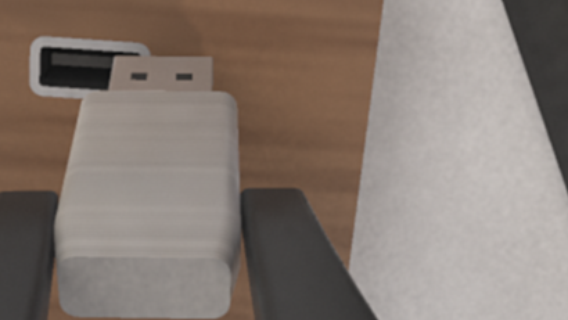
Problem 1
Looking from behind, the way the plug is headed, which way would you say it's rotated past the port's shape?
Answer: Counterclockwise.
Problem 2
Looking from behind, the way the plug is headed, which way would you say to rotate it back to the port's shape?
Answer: Clockwise.
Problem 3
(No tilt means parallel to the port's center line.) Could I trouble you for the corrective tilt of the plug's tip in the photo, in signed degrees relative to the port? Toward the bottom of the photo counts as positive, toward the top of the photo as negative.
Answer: +16°
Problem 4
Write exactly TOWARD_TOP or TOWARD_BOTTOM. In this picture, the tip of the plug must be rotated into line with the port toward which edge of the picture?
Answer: TOWARD_BOTTOM
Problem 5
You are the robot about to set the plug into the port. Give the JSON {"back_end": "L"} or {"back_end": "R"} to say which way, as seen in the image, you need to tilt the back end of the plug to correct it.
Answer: {"back_end": "R"}
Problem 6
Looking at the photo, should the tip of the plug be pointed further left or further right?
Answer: It should be pointed further left.
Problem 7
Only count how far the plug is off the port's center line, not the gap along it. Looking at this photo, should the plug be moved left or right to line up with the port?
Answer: It should be moved left.
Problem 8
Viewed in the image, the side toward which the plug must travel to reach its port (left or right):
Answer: Left
